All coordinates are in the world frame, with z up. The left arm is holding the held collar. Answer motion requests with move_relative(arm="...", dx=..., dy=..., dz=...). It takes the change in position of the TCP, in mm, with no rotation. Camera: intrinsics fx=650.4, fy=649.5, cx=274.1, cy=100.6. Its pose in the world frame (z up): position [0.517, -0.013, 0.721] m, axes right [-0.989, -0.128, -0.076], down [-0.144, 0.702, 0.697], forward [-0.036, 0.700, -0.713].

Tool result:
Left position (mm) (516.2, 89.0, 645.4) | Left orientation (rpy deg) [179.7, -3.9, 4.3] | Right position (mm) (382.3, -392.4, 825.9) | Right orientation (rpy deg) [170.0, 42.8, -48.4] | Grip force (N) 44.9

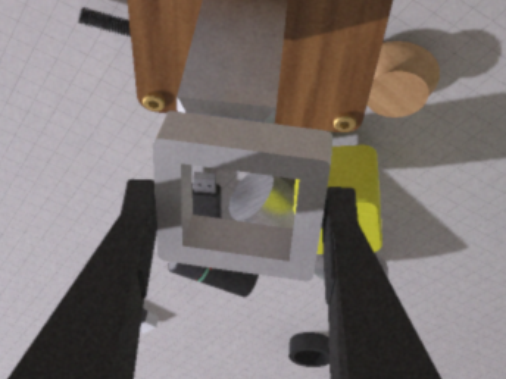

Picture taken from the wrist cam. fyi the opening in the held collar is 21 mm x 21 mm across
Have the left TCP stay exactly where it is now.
move_relative(arm="left", dx=0.0, dy=0.0, dz=0.0)
